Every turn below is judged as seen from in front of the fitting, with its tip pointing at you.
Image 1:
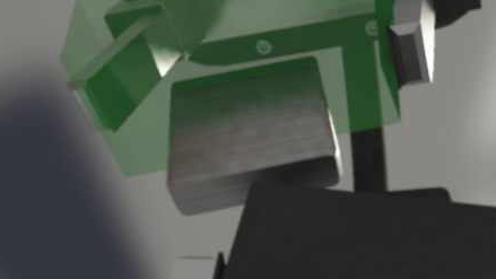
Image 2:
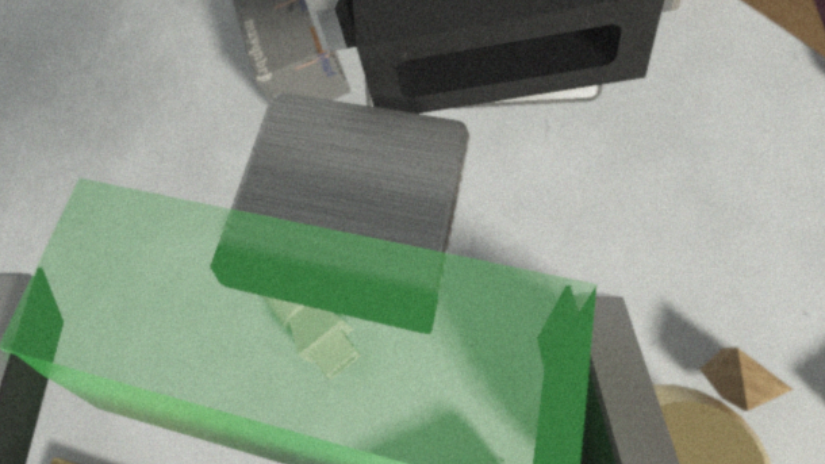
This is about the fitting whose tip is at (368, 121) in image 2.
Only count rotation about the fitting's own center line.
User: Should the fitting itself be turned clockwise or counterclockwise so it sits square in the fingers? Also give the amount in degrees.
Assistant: 9 degrees counterclockwise
